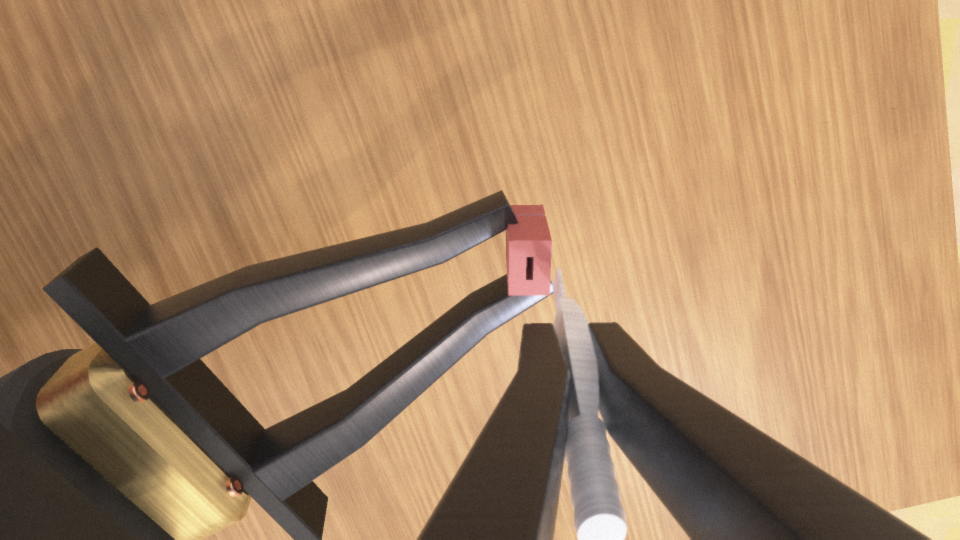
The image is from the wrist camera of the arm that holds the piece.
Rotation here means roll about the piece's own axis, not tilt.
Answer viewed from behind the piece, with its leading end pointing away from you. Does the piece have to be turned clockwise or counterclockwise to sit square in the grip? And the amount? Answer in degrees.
8° counterclockwise
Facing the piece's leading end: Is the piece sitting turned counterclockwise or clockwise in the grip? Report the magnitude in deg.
8° counterclockwise
